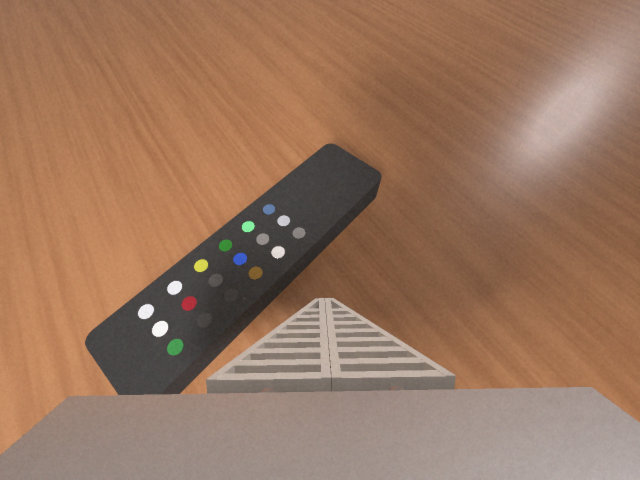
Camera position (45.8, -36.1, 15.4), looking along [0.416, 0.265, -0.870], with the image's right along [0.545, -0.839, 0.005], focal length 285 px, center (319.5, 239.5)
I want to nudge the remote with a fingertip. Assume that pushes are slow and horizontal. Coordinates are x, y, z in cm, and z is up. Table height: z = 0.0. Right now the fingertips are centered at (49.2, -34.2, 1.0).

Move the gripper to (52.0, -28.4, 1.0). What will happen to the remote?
It slides, and turns counterclockwise by about 25° (seen from above).
